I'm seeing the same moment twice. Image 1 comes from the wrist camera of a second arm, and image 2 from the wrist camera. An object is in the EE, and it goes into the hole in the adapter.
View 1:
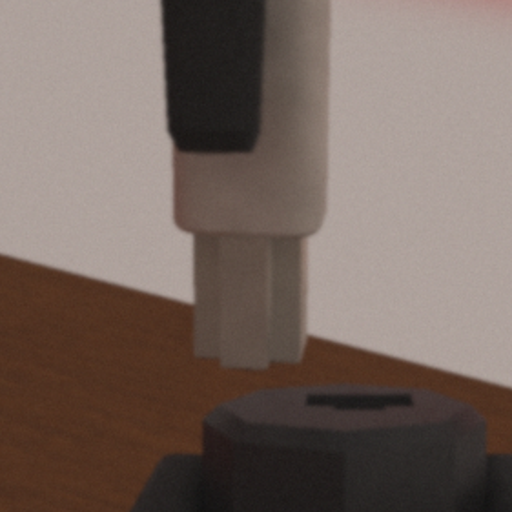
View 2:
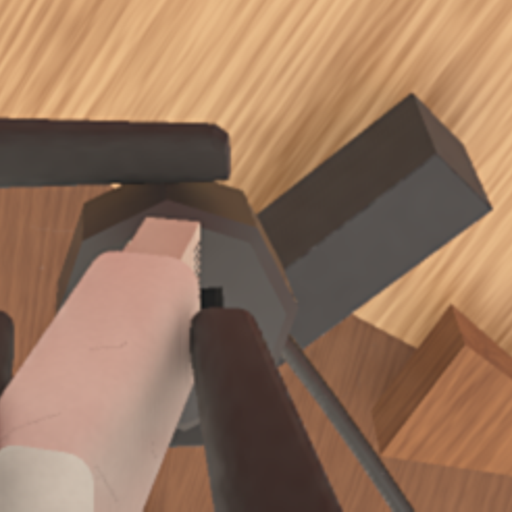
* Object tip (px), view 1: [252, 349]
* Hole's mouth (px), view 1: [359, 400]
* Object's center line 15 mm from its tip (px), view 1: [252, 221]
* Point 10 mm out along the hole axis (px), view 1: [359, 312]
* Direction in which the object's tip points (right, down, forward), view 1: [-0.02, 0.97, 0.25]
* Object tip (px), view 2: [173, 263]
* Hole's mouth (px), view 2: [197, 333]
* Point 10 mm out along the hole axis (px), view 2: [204, 369]
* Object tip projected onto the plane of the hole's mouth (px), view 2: [170, 245]
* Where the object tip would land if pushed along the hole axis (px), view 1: [251, 404]

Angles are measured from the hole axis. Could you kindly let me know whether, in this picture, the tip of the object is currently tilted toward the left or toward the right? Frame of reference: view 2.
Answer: The tip is tilted toward the right.

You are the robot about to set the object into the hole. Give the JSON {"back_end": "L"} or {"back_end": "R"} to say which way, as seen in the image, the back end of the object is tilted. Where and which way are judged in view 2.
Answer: {"back_end": "L"}

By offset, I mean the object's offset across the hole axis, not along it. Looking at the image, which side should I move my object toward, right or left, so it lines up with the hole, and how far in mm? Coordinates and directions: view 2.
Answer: Right, 1.5 mm

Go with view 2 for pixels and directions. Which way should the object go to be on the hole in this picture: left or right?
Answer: right

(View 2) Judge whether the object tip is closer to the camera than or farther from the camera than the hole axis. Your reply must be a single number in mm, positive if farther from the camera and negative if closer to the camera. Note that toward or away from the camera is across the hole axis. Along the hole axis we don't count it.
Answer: -12.2

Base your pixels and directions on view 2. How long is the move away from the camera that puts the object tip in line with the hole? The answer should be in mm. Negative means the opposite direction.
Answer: 12.2

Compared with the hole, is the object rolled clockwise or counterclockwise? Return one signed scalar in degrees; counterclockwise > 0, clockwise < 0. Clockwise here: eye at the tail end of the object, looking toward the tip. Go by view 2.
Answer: -4

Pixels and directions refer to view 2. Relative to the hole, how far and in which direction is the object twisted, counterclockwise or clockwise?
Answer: It's twisted 4° clockwise.
